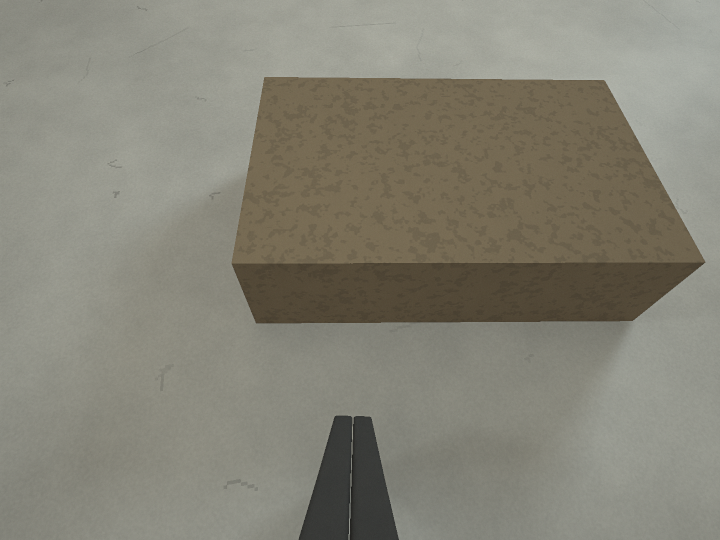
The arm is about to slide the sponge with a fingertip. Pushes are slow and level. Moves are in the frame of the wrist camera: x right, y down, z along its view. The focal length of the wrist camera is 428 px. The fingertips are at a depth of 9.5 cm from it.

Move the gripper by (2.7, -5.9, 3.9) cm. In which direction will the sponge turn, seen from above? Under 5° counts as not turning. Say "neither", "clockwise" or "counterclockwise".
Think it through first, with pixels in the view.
The push goes from (352, 441) to (439, 202).
In the view, it goes mostly up.
The center of mass is at (441, 194). Projected to the push's height, it's at (437, 206).
The push's line passes through the center of mass.
Pushing up, through the center of mass, slides it with almost no turn.
Answer: neither
